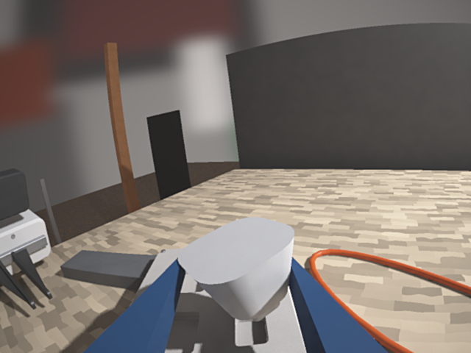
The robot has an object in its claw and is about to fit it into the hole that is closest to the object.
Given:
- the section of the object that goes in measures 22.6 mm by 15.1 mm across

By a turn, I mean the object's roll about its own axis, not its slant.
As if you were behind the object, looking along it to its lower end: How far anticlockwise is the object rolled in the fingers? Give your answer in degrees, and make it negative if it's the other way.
31
